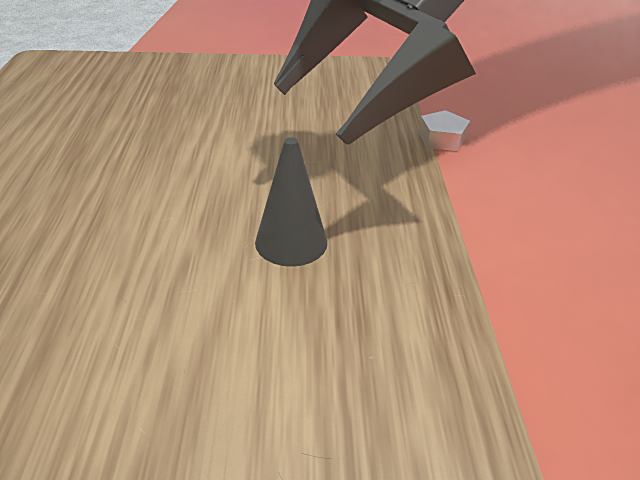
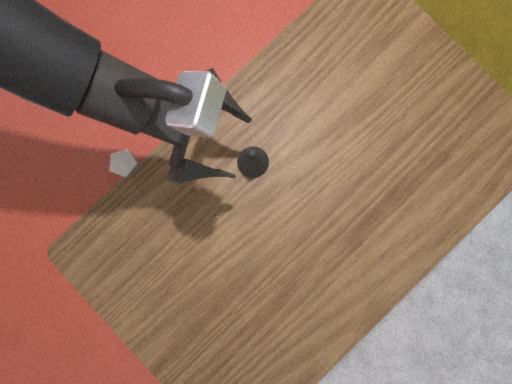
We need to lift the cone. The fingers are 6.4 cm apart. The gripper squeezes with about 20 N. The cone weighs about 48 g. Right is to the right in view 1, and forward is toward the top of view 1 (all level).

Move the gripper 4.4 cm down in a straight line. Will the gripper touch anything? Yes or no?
No
